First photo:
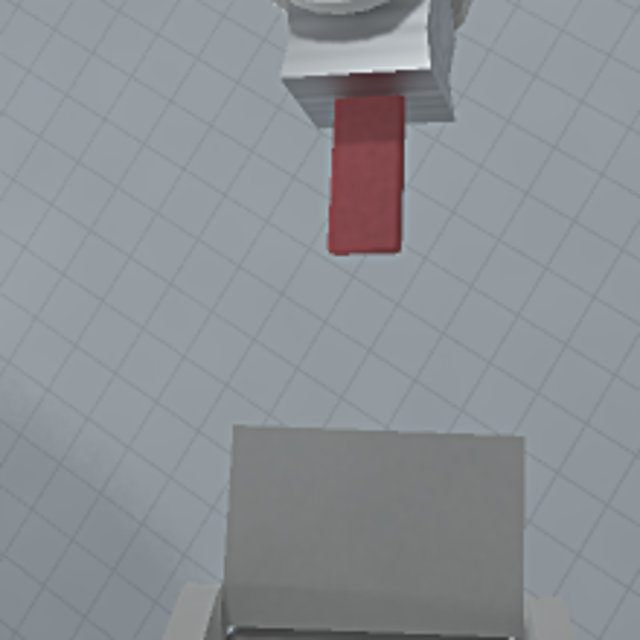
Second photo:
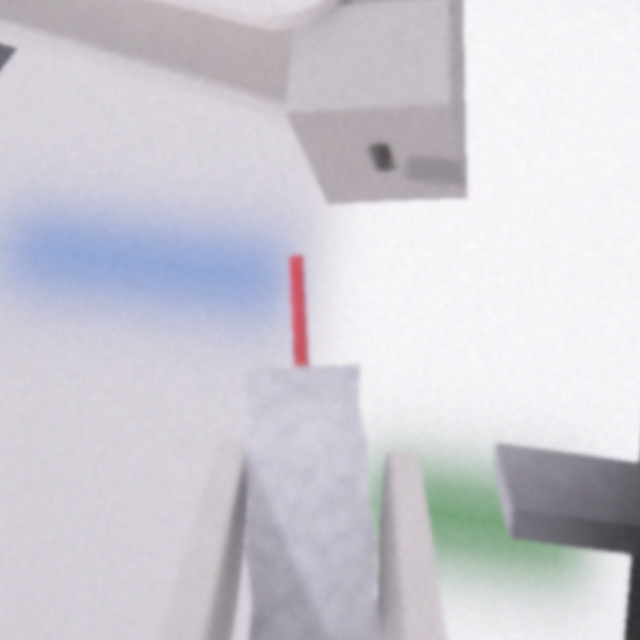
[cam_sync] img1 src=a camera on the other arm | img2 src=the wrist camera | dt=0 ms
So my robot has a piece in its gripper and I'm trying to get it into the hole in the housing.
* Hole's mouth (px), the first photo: (378, 430)
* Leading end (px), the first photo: (364, 252)
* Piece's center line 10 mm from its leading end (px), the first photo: (370, 104)
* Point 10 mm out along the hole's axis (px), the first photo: (384, 278)
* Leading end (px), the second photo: (296, 266)
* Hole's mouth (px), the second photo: (382, 159)
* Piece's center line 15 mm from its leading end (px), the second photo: (305, 449)
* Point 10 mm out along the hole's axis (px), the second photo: (379, 262)
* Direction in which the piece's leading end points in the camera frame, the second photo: [-0.07, -0.81, 0.58]
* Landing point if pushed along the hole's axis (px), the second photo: (306, 155)
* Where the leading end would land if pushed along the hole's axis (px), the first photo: (357, 429)
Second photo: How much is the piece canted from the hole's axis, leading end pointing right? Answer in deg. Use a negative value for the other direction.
-7
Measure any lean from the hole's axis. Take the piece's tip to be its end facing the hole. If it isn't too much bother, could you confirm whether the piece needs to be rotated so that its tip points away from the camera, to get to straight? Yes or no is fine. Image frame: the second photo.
No
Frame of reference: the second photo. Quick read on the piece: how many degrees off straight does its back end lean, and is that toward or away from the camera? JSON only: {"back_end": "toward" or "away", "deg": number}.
{"back_end": "toward", "deg": 2}
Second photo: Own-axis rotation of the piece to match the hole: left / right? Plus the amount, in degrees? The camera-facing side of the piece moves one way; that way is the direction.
13° left
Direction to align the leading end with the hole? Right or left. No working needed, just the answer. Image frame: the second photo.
Right
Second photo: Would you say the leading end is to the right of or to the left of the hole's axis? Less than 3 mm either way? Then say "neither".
Left
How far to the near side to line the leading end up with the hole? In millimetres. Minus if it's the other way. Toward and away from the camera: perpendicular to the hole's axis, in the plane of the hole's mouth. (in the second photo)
0.3
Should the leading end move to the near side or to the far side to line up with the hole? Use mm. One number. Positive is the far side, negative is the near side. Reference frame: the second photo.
-0.3
